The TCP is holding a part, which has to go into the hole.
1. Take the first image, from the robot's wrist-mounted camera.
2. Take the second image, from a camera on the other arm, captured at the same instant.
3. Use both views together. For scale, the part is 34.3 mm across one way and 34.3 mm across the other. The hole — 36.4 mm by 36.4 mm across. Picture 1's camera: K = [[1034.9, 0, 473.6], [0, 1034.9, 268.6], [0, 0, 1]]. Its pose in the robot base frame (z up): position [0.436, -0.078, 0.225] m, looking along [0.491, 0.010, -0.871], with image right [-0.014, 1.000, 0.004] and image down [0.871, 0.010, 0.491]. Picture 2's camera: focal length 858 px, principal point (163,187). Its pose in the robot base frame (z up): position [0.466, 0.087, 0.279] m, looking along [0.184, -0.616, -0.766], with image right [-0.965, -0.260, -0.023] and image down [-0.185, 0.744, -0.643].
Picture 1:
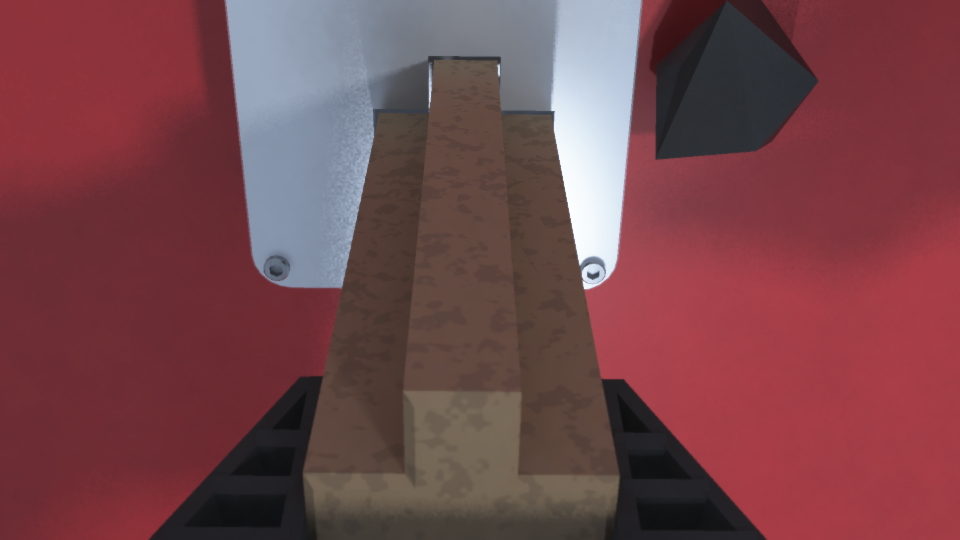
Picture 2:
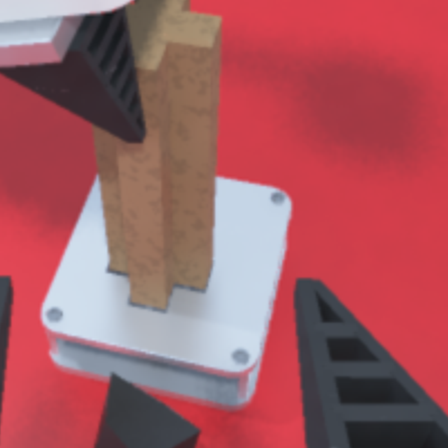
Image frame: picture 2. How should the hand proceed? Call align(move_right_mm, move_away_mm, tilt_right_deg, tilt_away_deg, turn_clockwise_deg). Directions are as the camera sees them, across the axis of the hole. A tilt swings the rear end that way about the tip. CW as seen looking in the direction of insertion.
align(-0.6, 0.4, 0, 0, 0)
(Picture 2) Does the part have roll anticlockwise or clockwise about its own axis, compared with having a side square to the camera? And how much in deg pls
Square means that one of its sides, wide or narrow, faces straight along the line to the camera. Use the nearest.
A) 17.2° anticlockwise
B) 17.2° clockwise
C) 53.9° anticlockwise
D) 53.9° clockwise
B
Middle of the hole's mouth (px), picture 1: (463,143)
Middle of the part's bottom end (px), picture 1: (464,140)
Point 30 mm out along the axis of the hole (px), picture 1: (462,207)
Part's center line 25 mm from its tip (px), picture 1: (464,192)
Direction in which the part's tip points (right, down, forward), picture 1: [0.00, -0.49, 0.87]
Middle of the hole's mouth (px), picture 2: (160,266)
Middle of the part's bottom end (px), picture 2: (161,267)
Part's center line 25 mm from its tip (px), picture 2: (159,223)
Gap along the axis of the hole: 0.2 mm
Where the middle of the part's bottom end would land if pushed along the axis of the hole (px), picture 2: (161,267)
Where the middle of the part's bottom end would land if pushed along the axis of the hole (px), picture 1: (464,139)
